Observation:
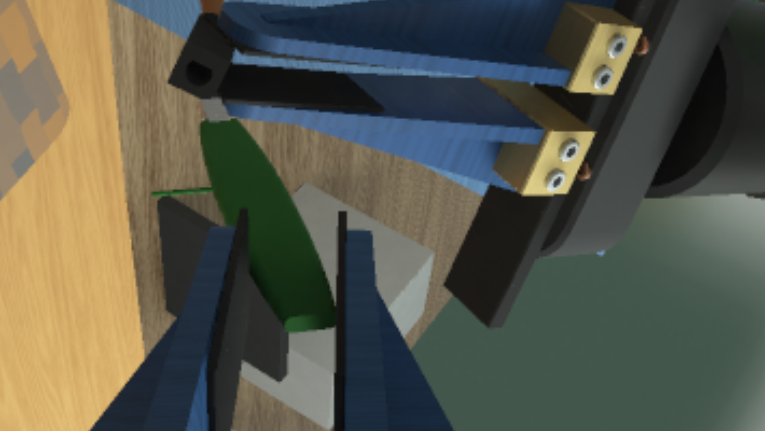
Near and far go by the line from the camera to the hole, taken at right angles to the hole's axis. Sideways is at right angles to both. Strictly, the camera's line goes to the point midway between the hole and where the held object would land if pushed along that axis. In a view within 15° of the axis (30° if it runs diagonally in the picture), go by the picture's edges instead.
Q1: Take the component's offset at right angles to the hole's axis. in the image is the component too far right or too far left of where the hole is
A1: too far right
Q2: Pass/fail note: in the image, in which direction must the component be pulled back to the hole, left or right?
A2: Left
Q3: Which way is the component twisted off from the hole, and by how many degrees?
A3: Counterclockwise, 26°
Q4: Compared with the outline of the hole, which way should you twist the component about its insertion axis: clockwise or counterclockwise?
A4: Twist it clockwise.
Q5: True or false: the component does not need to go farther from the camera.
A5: True
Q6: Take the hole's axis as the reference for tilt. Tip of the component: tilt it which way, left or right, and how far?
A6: 17° to the right
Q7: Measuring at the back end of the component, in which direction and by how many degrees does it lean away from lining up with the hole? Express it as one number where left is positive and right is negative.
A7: -17°
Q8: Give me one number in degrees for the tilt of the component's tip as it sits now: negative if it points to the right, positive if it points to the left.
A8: +17°
